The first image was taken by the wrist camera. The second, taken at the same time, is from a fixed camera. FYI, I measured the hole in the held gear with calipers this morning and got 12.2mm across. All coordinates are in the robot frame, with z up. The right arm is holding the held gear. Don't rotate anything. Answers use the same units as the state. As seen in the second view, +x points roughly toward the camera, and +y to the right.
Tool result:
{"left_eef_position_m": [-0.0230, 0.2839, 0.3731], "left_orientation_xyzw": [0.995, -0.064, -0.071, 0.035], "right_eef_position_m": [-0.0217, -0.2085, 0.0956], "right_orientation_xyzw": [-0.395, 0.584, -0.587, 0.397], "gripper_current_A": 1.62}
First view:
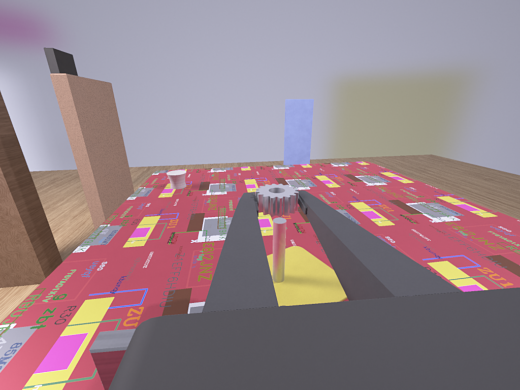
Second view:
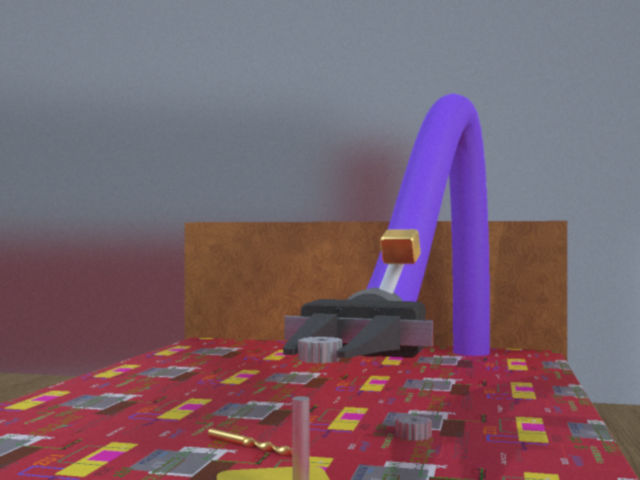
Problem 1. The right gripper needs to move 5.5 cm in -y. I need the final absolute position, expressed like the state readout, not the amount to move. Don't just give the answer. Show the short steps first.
Now at [-0.0217, -0.2085, 0.0956]
Move by [0.0000, -0.0550, 0.0000]
x: -0.0217 + 0.0000 = -0.0217
y: -0.2085 - 0.0550 = -0.2635
z: 0.0956 + 0.0000 = 0.0956
Final answer: [-0.0217, -0.2635, 0.0956]
